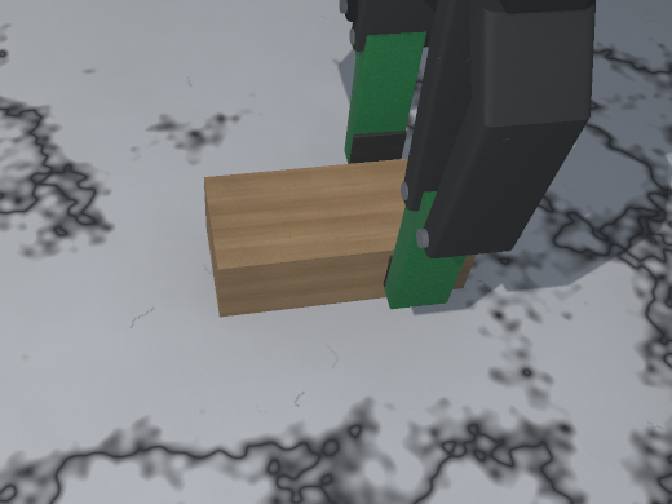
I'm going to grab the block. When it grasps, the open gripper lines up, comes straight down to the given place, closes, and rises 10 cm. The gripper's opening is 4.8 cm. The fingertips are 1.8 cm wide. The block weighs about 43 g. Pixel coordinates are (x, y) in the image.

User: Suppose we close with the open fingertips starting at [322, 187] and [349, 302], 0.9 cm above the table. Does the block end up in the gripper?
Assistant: Yes.
